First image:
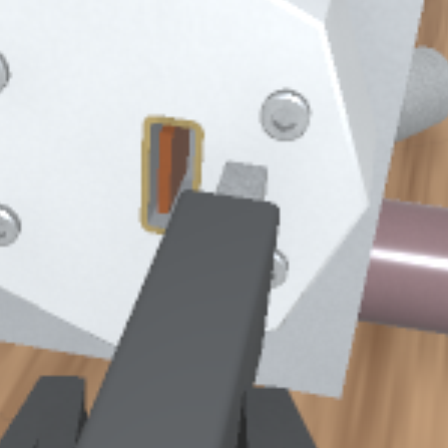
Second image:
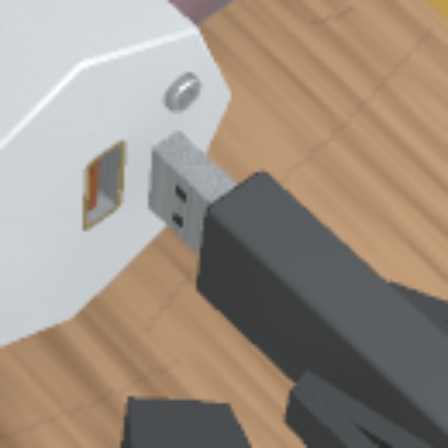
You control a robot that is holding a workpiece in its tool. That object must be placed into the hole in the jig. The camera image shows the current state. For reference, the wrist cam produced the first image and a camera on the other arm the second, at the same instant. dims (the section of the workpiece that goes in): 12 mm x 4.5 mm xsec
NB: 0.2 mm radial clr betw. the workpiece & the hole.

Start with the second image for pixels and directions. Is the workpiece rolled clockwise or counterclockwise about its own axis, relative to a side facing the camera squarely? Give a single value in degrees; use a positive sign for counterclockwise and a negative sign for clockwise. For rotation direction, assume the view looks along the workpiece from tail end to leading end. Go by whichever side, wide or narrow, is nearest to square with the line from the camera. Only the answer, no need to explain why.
-29

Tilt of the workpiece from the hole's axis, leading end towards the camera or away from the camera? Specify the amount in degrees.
0°

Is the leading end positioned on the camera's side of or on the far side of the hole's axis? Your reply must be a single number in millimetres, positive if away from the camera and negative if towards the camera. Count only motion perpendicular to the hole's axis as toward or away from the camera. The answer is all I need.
5.6

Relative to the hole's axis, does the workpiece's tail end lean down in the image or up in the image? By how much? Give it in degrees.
0°
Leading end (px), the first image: (242, 213)
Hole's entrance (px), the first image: (170, 179)
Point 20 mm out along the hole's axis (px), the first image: (126, 279)
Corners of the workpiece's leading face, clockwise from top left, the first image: (226, 159), (268, 165), (257, 263), (217, 257)
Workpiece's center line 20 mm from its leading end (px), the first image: (209, 320)
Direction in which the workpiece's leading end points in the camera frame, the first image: [0.16, -0.65, 0.74]
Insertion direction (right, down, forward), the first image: [0.16, -0.65, 0.74]
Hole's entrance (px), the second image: (103, 186)
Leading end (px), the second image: (162, 168)
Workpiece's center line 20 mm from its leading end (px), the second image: (272, 271)
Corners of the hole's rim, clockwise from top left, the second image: (90, 165), (120, 144), (117, 206), (87, 226)
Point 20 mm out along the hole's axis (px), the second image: (213, 290)
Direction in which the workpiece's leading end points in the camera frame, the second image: [-0.64, -0.67, 0.37]
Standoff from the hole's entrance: 1.6 mm
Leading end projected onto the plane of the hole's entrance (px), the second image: (153, 160)
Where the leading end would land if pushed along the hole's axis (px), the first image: (244, 206)
